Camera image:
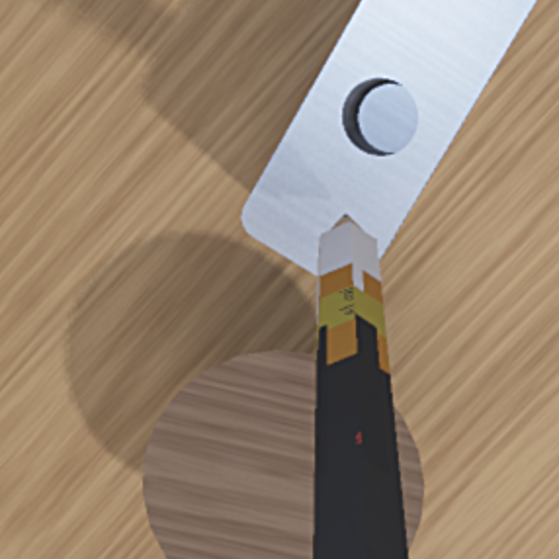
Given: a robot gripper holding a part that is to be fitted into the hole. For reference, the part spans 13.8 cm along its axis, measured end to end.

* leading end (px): [345, 216]
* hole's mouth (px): [380, 117]
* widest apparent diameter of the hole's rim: 79 px
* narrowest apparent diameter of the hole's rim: 76 px
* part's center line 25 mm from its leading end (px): [347, 272]
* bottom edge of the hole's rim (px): [380, 156]
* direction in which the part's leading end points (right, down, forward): [-0.11, -0.47, 0.87]
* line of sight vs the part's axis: 20 degrees
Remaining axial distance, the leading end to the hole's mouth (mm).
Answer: Can't tell exactly from nearly end-on: probably 0 to 12 mm. A side view would help.
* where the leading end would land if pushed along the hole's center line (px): [348, 214]
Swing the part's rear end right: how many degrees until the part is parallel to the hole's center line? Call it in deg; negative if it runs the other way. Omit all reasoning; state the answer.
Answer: -6
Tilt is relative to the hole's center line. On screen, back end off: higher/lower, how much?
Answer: Lower, 16°
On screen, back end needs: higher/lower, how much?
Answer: Higher, 16°
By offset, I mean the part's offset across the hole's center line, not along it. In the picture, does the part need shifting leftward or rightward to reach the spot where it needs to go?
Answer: It needs shifting rightward.
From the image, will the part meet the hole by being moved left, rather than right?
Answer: No
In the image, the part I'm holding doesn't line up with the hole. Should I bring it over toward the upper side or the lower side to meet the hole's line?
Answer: upper
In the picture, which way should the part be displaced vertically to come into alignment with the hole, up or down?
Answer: Up
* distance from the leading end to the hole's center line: 18 mm
